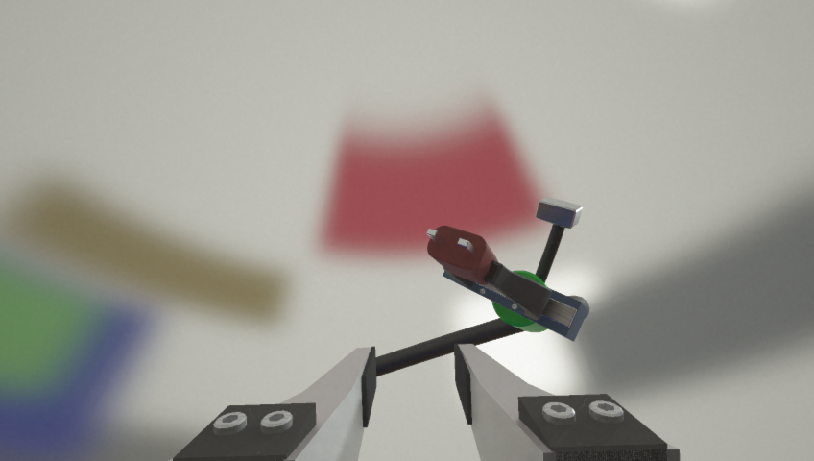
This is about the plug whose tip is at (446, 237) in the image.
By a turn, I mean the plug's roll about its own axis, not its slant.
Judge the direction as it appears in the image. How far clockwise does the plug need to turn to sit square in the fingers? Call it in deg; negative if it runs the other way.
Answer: 5
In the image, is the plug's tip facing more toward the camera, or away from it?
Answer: Toward
